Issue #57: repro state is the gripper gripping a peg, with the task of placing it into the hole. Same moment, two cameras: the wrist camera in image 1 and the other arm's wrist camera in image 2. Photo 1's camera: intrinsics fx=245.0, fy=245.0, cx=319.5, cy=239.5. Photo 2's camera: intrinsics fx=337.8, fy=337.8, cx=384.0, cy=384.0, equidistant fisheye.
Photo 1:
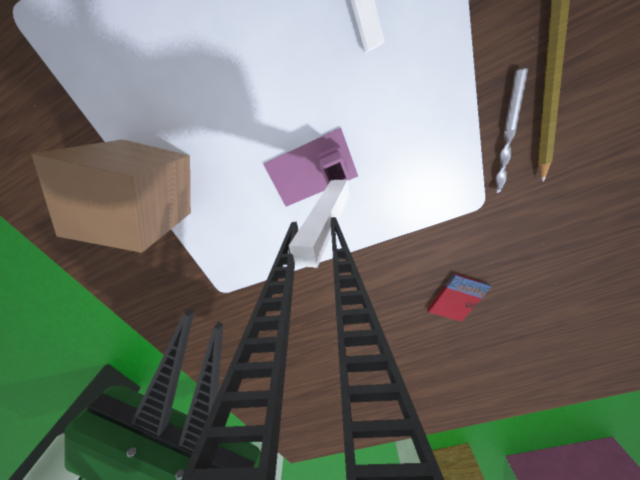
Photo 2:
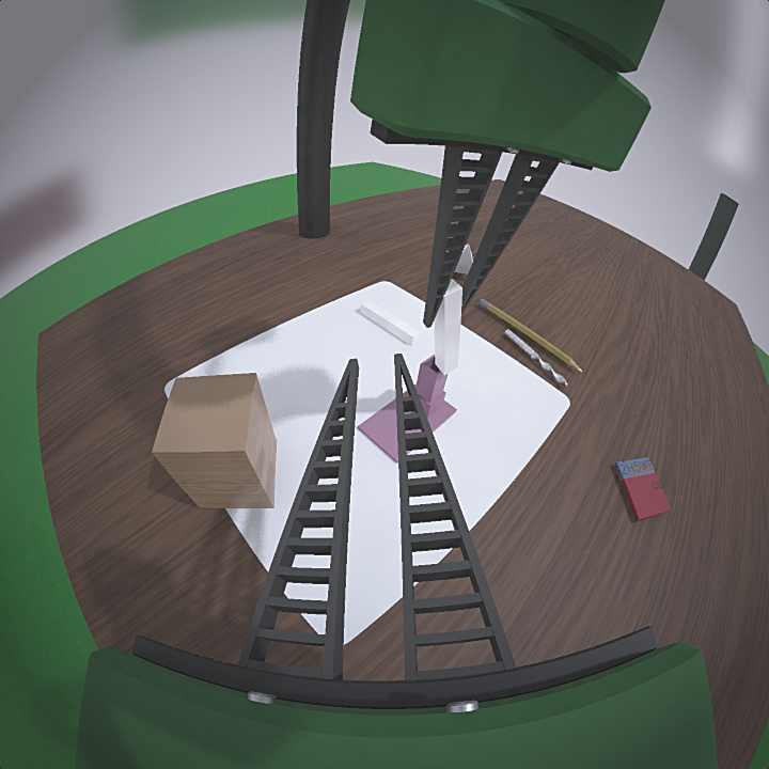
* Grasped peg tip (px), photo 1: (340, 188)
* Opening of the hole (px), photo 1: (335, 173)
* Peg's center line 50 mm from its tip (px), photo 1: (319, 226)
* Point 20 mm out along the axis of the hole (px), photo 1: (336, 181)
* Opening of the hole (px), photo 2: (435, 364)
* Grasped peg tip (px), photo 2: (446, 365)
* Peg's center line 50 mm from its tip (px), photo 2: (447, 318)
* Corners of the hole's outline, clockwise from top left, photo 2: (423, 363), (434, 356), (446, 365), (436, 372)
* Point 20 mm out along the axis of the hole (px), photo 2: (440, 343)
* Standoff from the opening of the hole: 6 mm
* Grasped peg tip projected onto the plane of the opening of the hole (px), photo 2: (444, 371)
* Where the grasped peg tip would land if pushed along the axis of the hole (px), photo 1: (339, 185)

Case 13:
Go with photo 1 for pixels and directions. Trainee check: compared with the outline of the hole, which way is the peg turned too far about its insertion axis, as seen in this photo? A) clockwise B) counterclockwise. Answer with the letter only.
A

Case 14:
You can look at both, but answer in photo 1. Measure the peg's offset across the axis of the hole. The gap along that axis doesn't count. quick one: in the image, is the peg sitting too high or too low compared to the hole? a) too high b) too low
b

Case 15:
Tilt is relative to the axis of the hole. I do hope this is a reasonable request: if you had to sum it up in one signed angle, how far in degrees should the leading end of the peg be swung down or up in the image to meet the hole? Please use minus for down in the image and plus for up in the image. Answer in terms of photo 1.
-7°

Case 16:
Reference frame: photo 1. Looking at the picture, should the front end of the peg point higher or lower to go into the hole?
lower

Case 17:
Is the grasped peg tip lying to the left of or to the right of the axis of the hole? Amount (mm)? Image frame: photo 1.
Right, 3 mm

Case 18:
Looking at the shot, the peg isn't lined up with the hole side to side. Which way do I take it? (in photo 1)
Left
